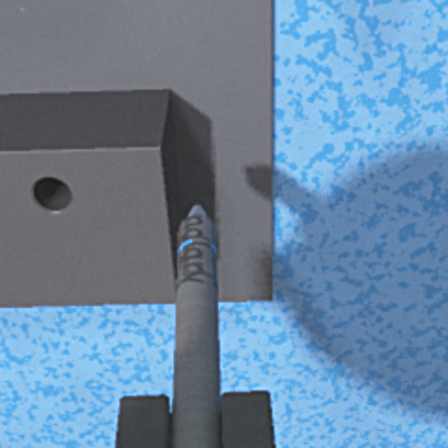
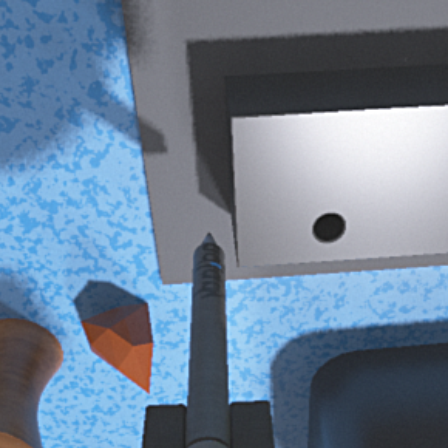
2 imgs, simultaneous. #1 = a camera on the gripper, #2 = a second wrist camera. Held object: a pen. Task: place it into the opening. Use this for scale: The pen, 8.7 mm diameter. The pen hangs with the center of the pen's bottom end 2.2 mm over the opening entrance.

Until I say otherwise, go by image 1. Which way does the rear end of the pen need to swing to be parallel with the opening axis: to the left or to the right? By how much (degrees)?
2° left
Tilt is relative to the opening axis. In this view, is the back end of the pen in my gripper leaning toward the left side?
No
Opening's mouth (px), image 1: (52, 195)
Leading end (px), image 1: (197, 203)
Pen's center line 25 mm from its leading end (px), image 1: (197, 261)
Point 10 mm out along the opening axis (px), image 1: (44, 217)
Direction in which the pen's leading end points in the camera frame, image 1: [-0.04, -0.67, 0.74]
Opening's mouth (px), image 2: (329, 228)
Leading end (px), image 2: (209, 233)
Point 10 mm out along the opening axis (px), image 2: (335, 245)
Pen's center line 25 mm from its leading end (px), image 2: (208, 281)
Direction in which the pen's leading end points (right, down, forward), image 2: [-0.04, -0.67, 0.74]
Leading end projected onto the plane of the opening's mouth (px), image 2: (208, 229)
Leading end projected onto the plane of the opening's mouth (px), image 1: (198, 198)
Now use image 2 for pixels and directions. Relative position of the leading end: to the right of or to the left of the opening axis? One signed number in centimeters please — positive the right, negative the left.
-3.48
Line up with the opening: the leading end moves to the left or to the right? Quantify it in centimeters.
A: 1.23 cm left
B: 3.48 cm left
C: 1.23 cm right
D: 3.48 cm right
D
